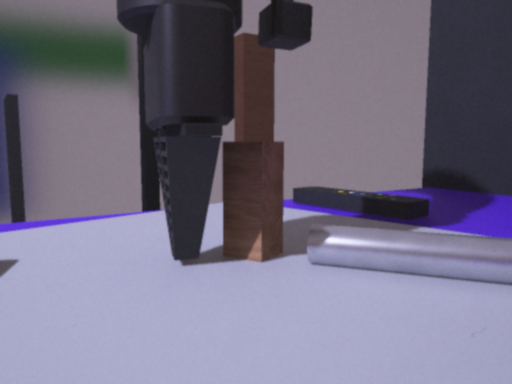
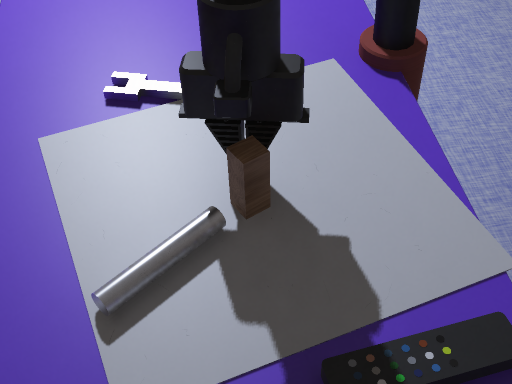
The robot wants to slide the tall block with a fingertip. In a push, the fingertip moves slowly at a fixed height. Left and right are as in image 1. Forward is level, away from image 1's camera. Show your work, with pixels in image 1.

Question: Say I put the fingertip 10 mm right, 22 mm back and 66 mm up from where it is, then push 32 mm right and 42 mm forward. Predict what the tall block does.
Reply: Center of mass: [253, 198]
Path: [193, 156] to [250, 154]
The push is 71 mm up, and the edge of the base is 15 mm past the center of mass.
Tipping takes table friction over about 0.2, and most tables have more.
Answer: It starts to tip over.
